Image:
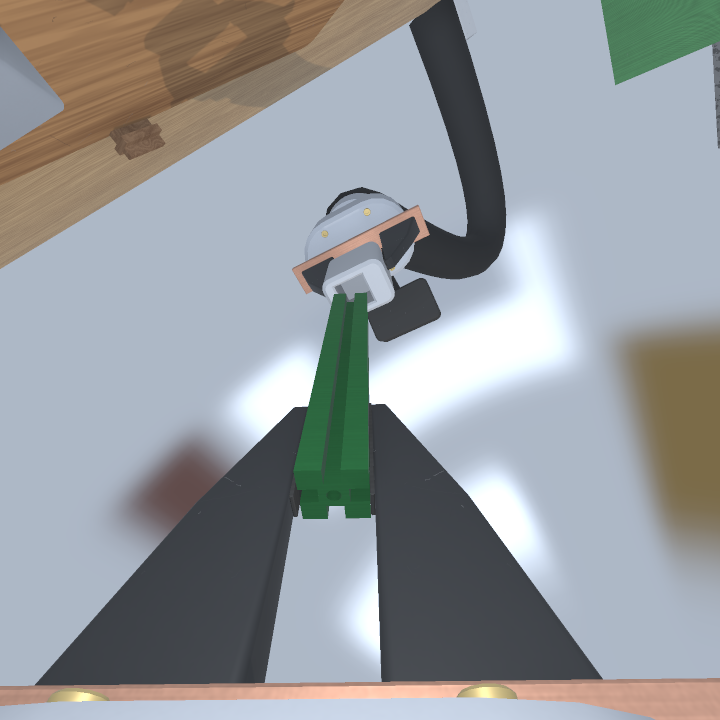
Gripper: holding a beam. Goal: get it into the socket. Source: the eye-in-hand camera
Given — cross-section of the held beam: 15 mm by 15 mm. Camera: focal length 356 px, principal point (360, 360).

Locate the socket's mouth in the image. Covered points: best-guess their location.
(354, 294)

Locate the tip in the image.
(351, 308)

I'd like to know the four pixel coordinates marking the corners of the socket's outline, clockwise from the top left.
(334, 287), (361, 274), (374, 301), (347, 313)

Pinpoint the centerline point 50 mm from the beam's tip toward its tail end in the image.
(346, 363)

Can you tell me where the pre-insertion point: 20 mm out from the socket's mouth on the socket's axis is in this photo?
(353, 308)

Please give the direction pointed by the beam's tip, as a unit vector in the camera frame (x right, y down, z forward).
[0.01, -0.50, 0.87]

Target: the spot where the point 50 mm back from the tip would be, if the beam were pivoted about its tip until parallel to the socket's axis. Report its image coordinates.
(347, 365)

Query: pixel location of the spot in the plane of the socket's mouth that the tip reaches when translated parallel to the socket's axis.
(352, 287)

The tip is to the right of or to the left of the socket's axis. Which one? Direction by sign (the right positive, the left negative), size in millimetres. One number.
-1

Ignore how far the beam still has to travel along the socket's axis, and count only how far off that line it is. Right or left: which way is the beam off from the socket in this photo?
It's off to the left.

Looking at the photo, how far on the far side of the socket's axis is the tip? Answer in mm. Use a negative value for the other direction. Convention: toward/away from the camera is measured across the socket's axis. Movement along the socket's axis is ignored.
-4

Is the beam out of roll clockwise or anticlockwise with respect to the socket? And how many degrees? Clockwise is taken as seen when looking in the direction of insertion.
clockwise, 23.3 degrees

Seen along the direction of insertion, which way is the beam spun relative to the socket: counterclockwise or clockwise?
It's spun clockwise.
